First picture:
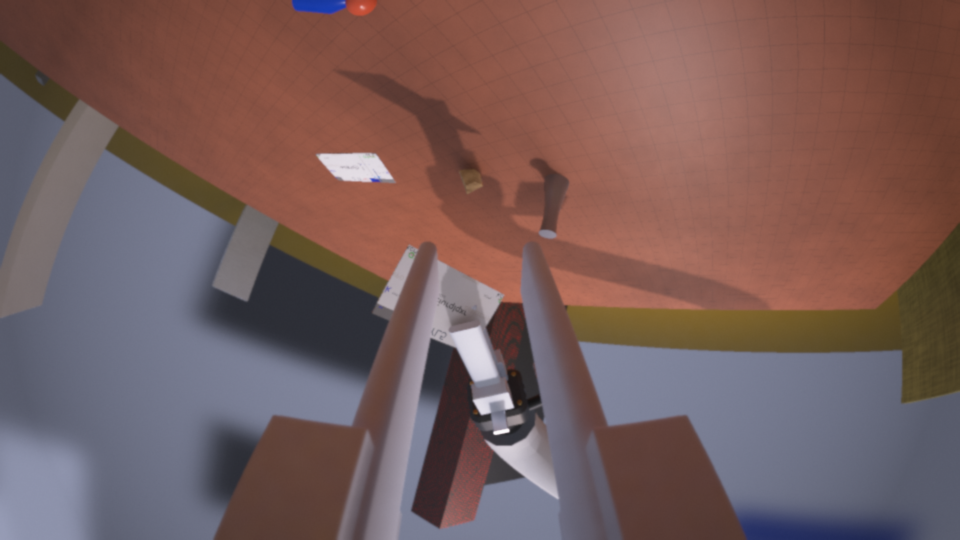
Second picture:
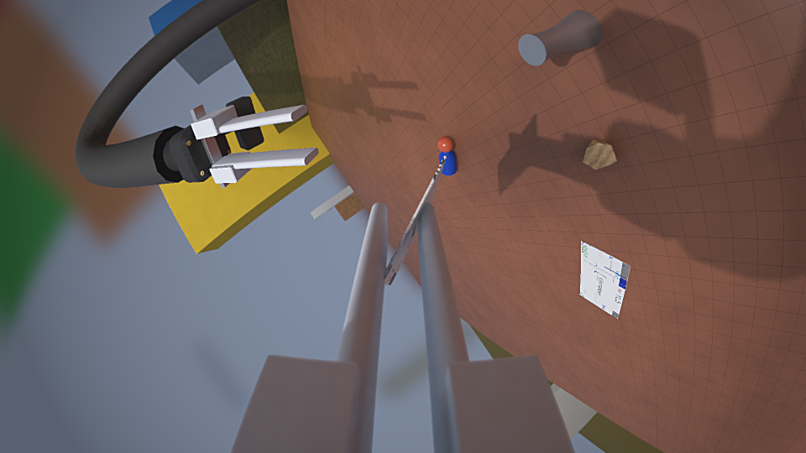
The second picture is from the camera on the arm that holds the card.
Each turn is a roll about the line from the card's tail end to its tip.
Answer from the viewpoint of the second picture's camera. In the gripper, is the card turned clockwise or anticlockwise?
Clockwise

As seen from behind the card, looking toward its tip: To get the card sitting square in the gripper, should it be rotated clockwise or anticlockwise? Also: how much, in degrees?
Anticlockwise, 27.1°
